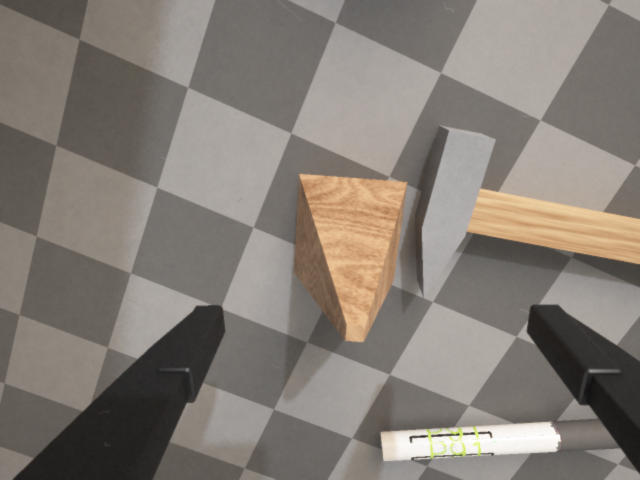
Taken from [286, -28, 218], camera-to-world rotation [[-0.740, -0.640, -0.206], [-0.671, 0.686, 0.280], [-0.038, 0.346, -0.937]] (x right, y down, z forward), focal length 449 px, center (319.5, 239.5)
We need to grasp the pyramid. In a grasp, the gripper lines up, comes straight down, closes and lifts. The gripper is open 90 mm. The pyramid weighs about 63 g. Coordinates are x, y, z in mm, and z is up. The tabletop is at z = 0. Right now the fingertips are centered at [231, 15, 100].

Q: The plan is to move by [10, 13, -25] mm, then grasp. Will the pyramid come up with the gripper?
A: Yes.
